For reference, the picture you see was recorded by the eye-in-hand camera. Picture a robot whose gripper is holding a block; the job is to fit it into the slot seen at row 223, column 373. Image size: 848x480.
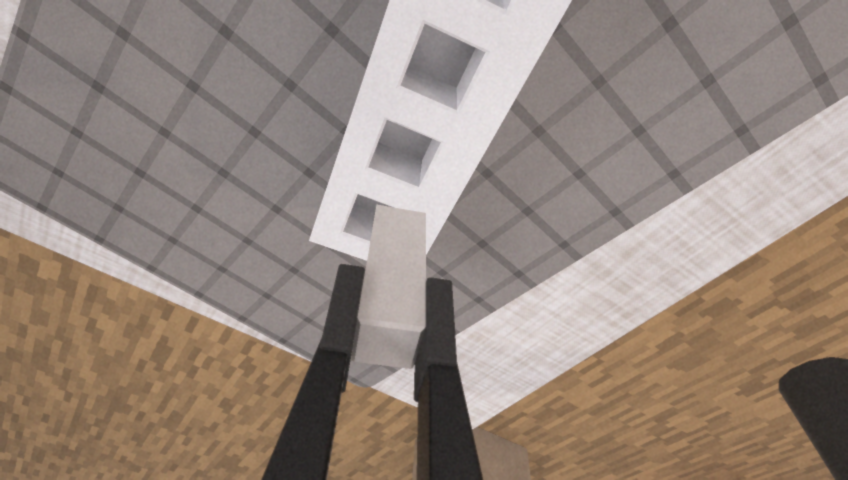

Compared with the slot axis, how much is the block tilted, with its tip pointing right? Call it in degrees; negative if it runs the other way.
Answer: -2
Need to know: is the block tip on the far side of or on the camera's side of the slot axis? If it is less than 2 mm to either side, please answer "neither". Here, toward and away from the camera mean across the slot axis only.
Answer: Camera's side
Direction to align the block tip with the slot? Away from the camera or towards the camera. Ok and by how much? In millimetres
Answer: Away, 31.2 mm
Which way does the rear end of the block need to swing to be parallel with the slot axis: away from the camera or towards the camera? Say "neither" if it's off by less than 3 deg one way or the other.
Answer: neither
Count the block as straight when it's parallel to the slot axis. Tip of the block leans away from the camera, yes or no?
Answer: Yes
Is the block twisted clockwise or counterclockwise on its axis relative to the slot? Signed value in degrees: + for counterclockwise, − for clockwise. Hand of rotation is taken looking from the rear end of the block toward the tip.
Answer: 12
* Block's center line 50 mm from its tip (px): (386, 344)
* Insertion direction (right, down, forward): [0.06, -0.62, 0.78]
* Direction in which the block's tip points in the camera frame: [0.01, -0.60, 0.80]
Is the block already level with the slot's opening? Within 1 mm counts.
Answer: No
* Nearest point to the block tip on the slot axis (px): (358, 285)
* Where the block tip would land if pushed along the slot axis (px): (407, 168)
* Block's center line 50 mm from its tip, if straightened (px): (377, 347)
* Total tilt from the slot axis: 3 deg
